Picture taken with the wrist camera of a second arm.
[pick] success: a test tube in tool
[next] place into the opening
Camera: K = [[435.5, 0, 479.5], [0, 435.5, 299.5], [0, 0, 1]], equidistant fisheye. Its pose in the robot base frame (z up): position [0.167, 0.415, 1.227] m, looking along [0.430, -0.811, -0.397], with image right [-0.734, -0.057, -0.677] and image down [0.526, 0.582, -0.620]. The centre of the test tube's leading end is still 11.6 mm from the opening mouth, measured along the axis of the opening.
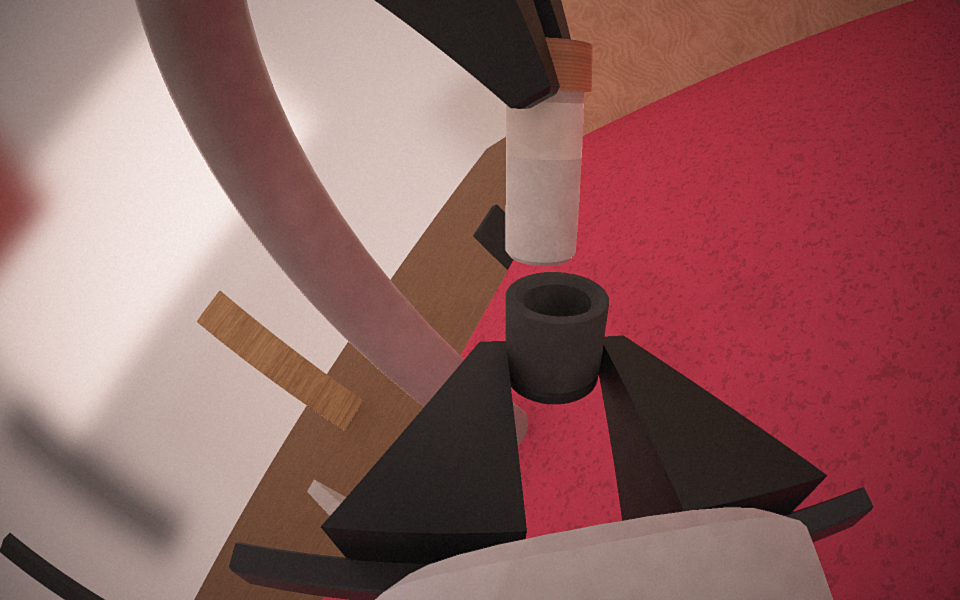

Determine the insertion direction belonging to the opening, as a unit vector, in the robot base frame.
[0.64, 0.10, -0.76]

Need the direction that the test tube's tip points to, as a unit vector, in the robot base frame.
[0.65, 0.15, -0.74]

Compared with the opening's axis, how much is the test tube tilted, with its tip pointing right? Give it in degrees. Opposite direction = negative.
-1

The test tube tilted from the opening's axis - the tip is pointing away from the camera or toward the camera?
toward

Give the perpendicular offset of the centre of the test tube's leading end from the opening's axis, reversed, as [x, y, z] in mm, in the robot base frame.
[-3.2, -4.1, -3.2]

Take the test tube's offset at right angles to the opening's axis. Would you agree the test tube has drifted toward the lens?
Yes
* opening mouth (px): (557, 294)
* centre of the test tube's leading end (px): (540, 253)
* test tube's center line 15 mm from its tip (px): (543, 181)
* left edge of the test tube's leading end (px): (508, 252)
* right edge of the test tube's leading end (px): (571, 255)
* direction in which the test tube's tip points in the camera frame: [0.01, 0.89, 0.45]
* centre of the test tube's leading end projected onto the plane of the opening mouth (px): (538, 303)
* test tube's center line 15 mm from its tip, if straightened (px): (541, 182)
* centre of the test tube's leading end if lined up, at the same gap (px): (560, 246)
